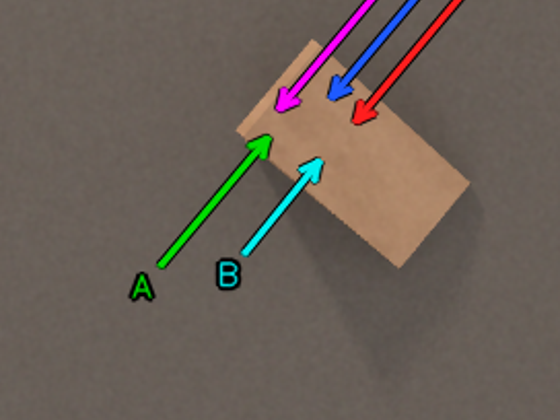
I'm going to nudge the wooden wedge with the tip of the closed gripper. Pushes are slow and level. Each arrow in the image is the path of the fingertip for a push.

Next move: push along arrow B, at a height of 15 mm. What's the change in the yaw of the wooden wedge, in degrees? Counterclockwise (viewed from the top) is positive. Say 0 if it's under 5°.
0
